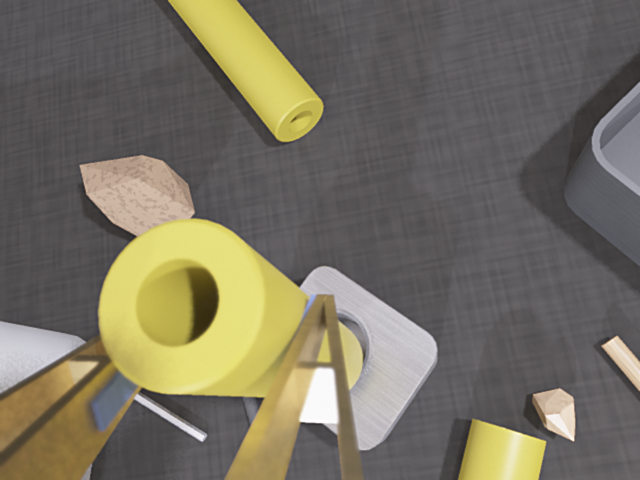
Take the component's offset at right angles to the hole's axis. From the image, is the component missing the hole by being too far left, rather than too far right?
No
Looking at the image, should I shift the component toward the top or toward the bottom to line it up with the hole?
Shift it toward the top of the image.
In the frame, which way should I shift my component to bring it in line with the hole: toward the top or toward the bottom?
top
